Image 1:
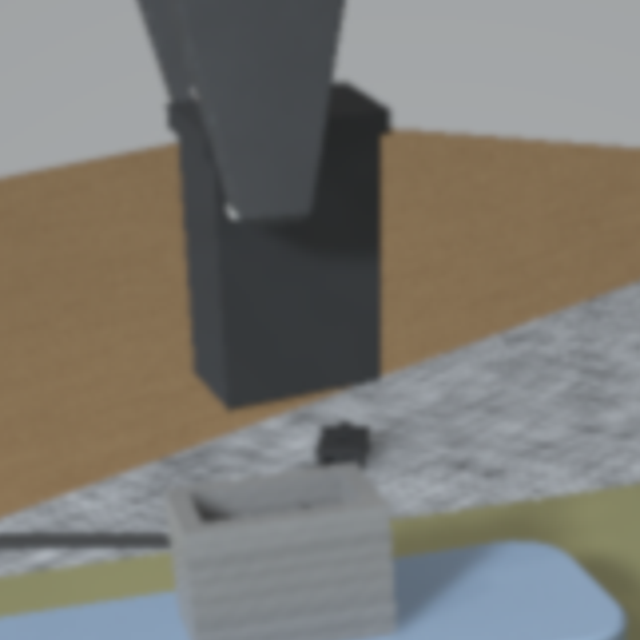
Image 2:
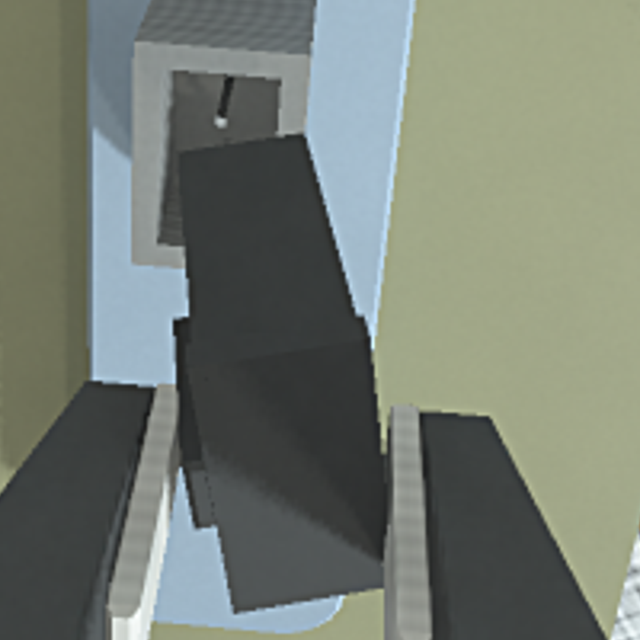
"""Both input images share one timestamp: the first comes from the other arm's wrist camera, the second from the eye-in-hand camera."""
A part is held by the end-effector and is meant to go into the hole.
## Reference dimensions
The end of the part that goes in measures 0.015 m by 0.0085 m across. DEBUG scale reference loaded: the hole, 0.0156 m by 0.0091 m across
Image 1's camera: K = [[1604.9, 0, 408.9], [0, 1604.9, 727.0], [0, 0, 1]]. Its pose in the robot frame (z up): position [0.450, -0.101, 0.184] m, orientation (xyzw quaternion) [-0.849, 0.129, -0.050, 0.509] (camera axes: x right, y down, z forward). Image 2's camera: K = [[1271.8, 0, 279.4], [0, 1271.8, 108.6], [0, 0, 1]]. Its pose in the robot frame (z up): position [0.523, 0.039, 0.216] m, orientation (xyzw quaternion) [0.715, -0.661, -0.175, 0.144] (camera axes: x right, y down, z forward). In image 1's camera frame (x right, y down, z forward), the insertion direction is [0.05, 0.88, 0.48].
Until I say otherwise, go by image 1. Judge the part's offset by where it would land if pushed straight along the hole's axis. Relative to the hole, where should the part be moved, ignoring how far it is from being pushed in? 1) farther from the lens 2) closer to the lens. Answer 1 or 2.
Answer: 1
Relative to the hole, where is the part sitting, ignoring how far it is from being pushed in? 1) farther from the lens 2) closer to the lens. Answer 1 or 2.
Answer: 2
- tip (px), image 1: (287, 379)
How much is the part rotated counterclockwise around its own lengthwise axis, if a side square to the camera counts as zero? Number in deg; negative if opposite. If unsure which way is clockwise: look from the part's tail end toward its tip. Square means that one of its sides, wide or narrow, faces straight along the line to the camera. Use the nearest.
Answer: 22
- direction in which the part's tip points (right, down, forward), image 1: [-0.02, 0.79, 0.61]
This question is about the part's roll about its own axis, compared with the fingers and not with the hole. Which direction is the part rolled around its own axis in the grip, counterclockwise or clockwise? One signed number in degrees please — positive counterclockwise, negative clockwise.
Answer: 11
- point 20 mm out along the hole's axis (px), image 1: (254, 289)
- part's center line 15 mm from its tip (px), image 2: (278, 371)
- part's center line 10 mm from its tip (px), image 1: (283, 274)
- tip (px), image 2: (255, 236)
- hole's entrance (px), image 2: (216, 164)
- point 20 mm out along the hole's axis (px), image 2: (184, 314)
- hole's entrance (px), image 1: (273, 496)
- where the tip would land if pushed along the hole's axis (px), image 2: (267, 151)
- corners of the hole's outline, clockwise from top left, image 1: (187, 492), (340, 471), (362, 501), (202, 523)
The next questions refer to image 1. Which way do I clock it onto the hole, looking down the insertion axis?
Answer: Clockwise
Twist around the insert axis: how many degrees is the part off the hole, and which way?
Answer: 11°, counterclockwise
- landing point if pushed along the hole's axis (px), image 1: (297, 507)
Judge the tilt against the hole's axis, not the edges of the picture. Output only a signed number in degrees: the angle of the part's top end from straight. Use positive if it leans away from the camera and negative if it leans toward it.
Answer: -9
